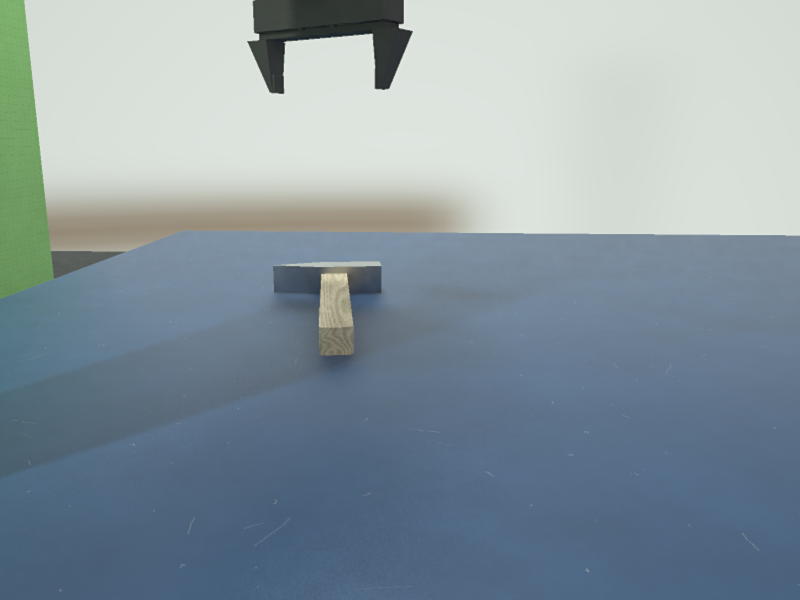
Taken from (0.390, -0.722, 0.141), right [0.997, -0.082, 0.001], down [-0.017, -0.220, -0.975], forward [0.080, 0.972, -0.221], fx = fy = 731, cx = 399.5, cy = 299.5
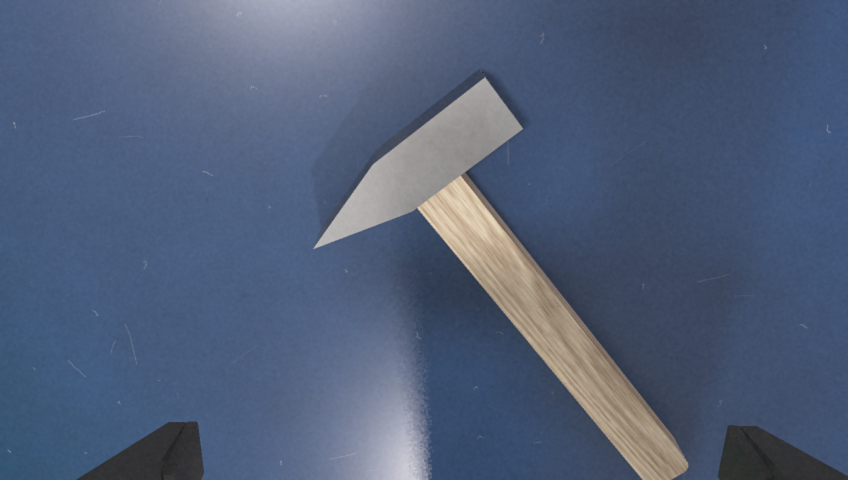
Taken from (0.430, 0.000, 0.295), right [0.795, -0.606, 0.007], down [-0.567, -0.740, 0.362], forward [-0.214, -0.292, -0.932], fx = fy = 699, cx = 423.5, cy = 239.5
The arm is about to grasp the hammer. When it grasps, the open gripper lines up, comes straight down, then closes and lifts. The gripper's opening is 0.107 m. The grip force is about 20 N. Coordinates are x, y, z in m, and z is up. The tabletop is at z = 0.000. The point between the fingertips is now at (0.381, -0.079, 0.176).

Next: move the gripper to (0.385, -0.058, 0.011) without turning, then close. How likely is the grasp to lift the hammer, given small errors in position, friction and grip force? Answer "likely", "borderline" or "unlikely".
likely

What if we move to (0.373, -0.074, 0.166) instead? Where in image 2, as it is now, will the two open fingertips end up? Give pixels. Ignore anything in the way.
(172, 422) and (659, 425)

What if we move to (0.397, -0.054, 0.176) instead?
(172, 318) and (734, 323)

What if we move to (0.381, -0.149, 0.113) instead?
(413, 464) and (747, 466)
